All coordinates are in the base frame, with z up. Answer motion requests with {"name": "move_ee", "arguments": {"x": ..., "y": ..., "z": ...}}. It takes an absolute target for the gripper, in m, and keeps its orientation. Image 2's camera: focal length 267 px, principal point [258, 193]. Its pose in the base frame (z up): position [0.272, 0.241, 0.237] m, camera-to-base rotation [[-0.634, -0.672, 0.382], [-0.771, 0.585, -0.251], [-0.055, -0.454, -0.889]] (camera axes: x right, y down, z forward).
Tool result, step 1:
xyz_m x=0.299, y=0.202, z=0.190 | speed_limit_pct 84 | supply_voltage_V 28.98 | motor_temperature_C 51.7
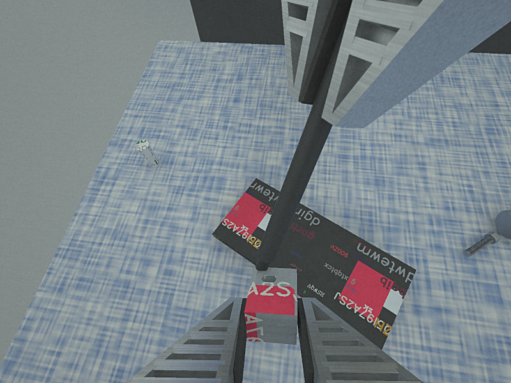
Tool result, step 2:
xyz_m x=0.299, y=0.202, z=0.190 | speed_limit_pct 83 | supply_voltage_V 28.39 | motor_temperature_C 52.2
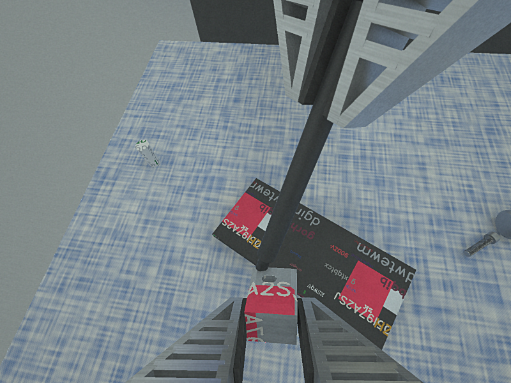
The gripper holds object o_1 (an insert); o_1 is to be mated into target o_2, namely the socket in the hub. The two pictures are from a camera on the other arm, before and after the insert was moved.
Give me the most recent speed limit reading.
83%
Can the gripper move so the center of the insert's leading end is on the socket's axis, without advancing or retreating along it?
{"name": "move_ee", "arguments": {"x": 0.295, "y": 0.202, "z": 0.192}}
